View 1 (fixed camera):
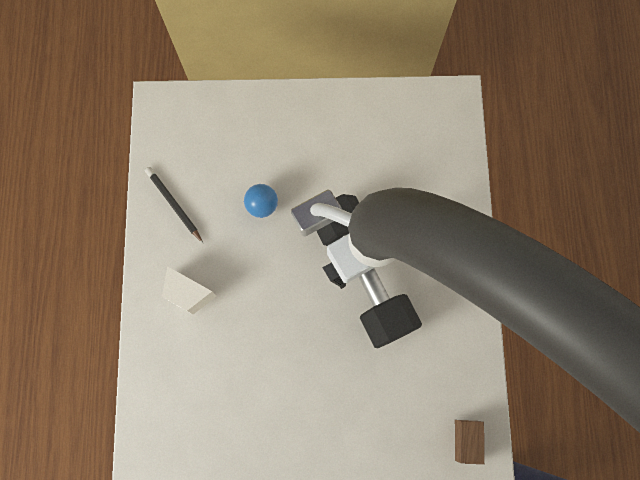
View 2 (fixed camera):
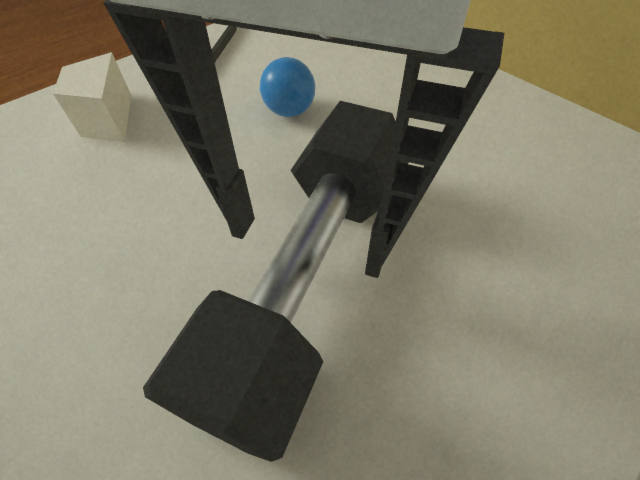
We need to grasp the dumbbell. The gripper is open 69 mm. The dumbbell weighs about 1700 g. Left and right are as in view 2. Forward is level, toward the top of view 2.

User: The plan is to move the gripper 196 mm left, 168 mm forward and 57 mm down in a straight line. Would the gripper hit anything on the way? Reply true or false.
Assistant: true
